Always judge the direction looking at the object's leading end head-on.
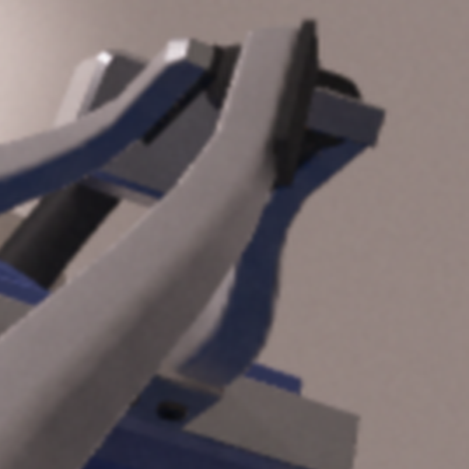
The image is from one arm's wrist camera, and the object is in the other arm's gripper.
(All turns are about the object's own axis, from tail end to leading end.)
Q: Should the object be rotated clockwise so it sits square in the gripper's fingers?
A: yes
